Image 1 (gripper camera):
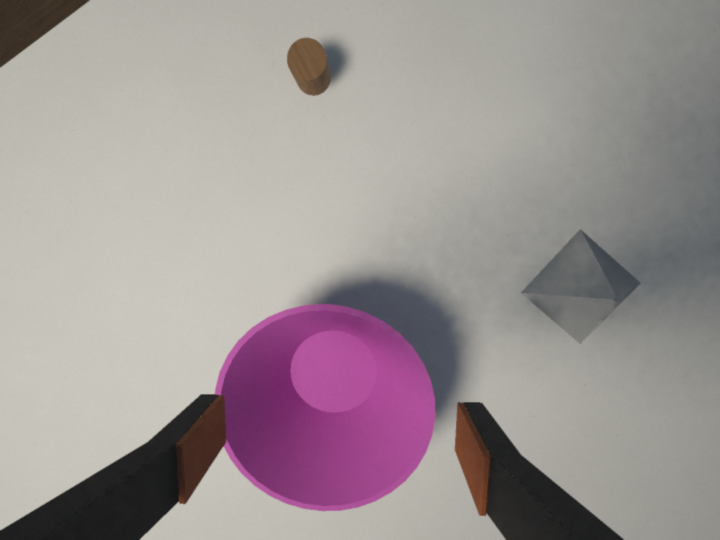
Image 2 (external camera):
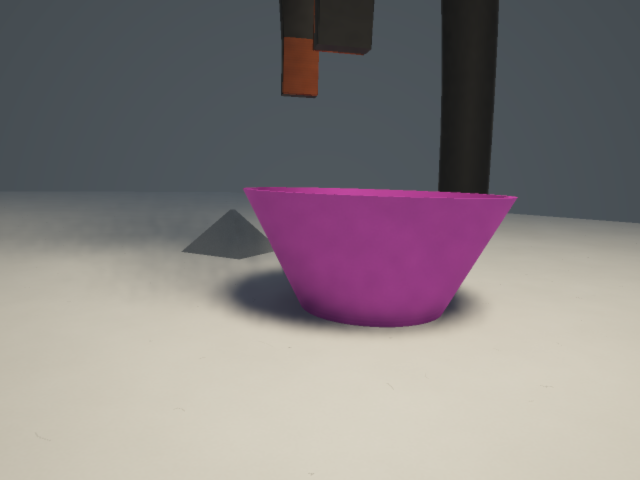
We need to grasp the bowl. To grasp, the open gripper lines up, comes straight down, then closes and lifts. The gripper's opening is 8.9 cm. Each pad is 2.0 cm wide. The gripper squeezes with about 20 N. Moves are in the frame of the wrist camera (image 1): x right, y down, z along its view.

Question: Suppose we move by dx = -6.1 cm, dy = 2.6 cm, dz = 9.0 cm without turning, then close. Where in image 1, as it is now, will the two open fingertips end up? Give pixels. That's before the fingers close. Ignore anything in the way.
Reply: [187, 397] and [322, 401]

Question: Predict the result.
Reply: It swings in the fingers, since they grip too far from its center of mass.
